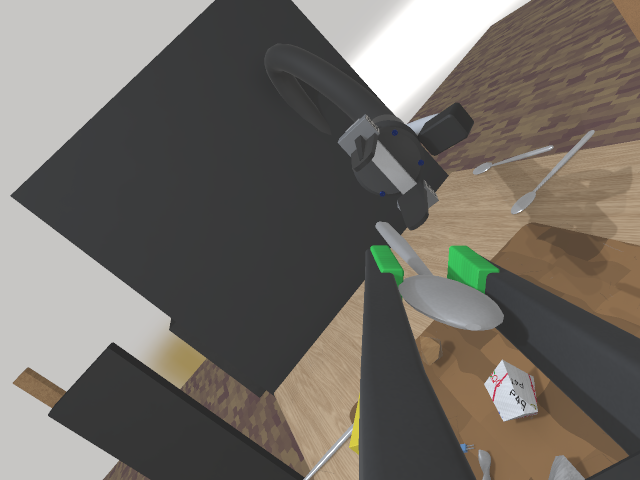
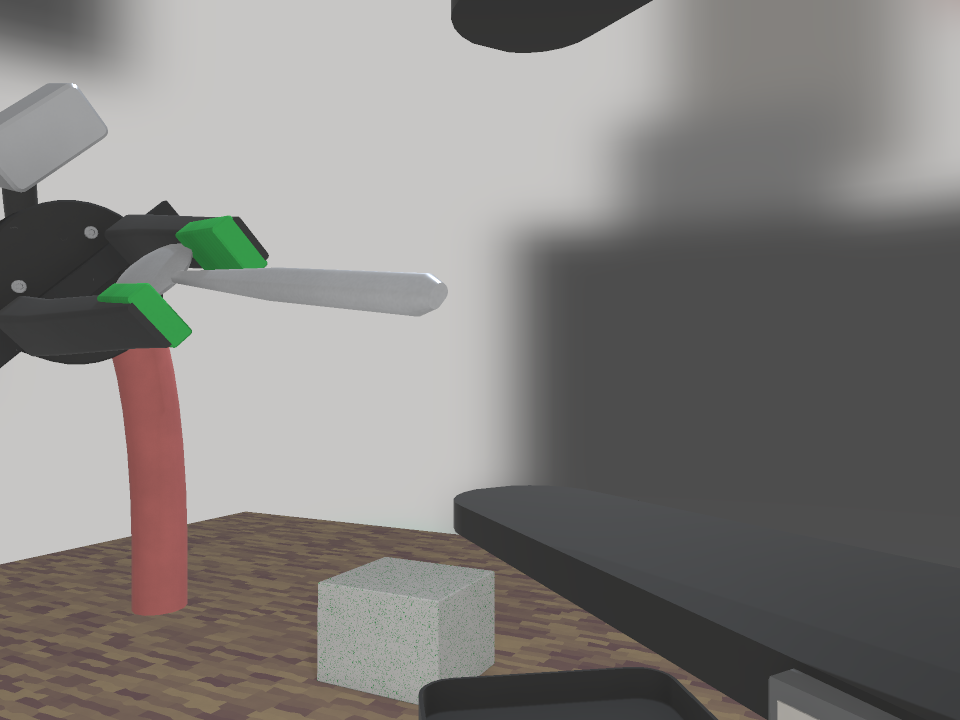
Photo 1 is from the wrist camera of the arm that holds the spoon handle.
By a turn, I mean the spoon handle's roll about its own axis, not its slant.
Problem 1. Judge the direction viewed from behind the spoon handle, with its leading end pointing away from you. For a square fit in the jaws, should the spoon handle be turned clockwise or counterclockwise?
counterclockwise
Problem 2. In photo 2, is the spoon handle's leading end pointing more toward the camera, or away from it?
toward
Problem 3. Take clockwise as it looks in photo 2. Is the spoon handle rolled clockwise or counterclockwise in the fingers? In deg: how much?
counterclockwise, 6 deg
